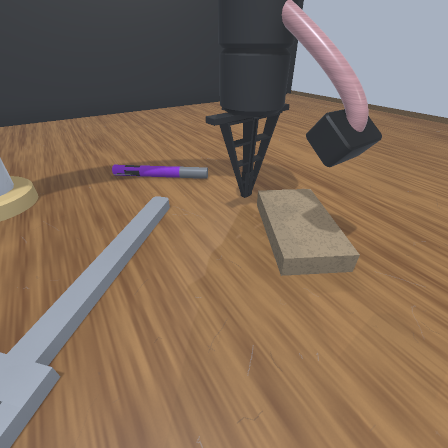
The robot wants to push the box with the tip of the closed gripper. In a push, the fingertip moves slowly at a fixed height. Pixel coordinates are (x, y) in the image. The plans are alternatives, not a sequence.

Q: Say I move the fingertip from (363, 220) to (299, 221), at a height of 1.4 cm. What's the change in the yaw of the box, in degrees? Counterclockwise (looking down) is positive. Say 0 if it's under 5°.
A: 0

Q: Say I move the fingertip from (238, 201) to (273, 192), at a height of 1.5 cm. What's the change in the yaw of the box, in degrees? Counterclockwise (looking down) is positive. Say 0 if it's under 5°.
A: -19

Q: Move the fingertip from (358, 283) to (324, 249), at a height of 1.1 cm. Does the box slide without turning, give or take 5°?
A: Yes

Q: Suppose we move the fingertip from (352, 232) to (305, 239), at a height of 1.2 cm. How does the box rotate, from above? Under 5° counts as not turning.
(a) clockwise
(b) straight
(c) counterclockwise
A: a

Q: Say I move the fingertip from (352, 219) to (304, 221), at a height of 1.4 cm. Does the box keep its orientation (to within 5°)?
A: Yes.
